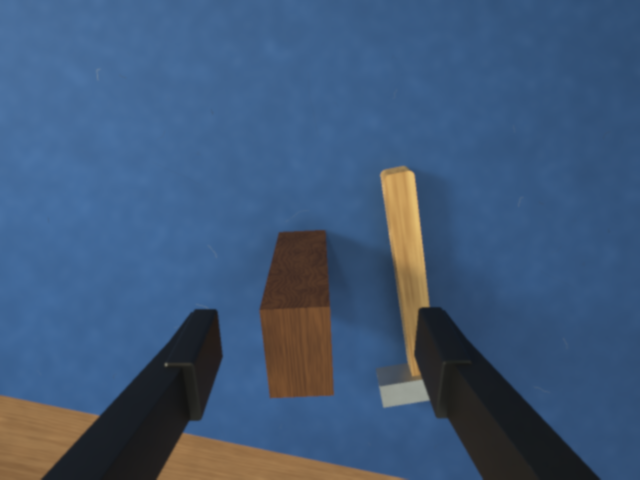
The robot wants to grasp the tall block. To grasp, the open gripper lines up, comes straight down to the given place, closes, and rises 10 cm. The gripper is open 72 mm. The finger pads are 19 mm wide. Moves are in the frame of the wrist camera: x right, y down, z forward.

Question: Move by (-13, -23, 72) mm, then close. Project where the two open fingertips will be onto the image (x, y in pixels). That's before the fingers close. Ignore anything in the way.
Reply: (229, 261) and (360, 260)

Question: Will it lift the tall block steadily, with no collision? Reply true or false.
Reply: false

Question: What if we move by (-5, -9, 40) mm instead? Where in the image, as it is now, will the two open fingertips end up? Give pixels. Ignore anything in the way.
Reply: (231, 294) and (384, 293)

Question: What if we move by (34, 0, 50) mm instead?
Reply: (314, 310) and (459, 309)

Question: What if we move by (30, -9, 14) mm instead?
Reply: (302, 304) and (480, 302)

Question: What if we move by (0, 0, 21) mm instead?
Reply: (233, 322) and (403, 320)
